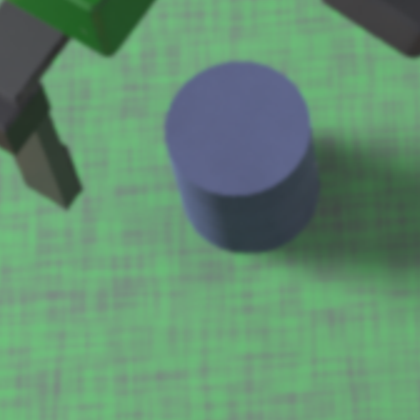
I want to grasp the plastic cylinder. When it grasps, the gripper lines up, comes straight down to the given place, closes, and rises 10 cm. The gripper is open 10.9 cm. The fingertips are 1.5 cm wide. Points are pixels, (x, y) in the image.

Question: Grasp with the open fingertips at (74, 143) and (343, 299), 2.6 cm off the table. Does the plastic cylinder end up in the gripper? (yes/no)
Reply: no
